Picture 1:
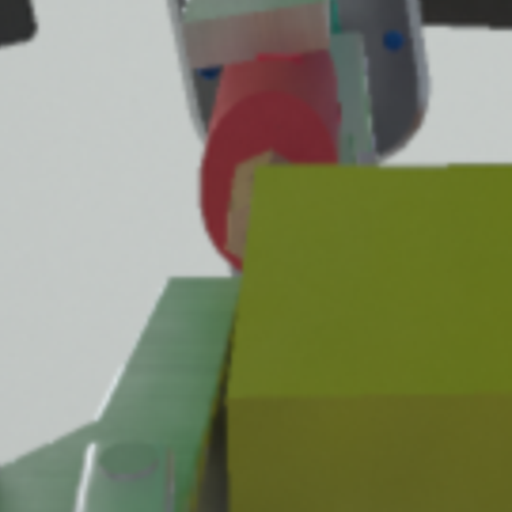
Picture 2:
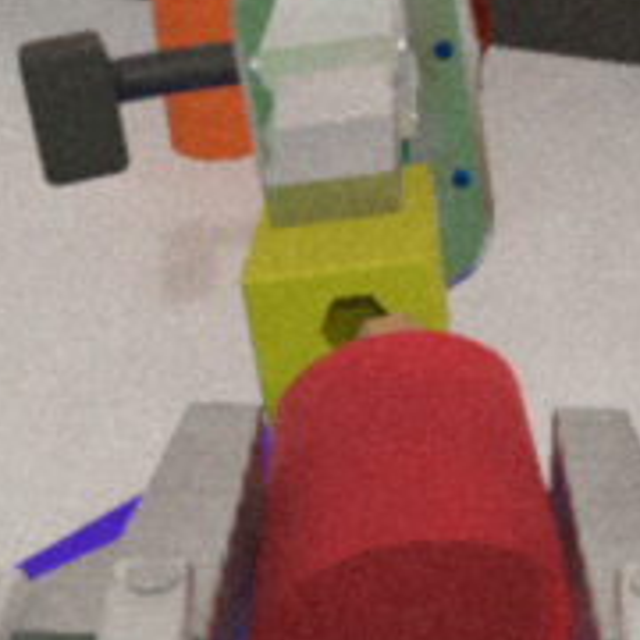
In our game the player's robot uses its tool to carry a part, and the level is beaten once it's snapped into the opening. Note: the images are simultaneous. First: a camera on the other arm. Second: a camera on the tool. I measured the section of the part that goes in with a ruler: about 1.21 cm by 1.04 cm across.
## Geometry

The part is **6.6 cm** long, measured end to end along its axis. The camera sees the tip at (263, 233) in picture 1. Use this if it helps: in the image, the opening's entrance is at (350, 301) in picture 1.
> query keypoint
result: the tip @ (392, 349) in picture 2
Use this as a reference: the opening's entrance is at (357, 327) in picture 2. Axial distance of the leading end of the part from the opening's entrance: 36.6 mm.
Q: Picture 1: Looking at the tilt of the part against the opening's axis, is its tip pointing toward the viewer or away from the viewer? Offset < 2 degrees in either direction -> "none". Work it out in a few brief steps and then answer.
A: Tip at (263, 233)
50 mm back along its center line: (275, 123)
If it were straight, that would be at (275, 111)
The difference has a component of 11.9 px away from the viewer
At about 5.32 px/mm, that's 11.9 / 5.32 = 2.2 mm
Its back end leans asin(2.2 / 50) = 3° that way, so its tip points toward the viewer
Answer: toward

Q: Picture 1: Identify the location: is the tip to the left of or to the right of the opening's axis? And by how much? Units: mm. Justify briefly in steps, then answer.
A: Tip at (263, 233), opening at (350, 301)
Gap along the axis ≈ 36.6 mm
Pushed straight in, it lands at (250, 364)
Its miss has a component of 97.2 px to the left
Scale that way ≈ 8.35 px/mm
Offset = 97.2 / 8.35 = 11.6 mm
Answer: left, 11.6 mm

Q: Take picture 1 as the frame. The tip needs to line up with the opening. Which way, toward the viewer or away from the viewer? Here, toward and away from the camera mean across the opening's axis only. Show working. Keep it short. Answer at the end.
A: Picture 1: tip at (263, 233), opening at (350, 301)
Picture 2: tip at (392, 349), opening at (357, 327)
Let g be the gap along the axis, d the offset away from picture 1's camera, and s the offset to the right in picture 1
s ≈ -11.6 mm
In picture 1 it looks 10.0 mm out along the axis: 0.47 g - 0.88 d - 0.06 s = 10.0
In picture 2 it looks 5.1 mm across the axis (right is positive): 0.96 d + 0.29 s = 5.1
Solving: g = 36.3 mm, d = 8.8 mm
Answer: toward
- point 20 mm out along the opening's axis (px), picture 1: (348, 229)
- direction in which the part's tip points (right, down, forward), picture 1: [0.05, 0.25, -0.97]
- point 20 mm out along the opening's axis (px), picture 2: (351, 381)
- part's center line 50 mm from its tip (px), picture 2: (405, 552)
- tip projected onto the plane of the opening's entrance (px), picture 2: (396, 252)

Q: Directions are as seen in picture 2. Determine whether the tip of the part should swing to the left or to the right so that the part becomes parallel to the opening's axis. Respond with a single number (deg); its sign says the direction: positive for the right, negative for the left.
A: 2

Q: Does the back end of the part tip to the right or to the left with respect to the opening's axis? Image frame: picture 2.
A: right
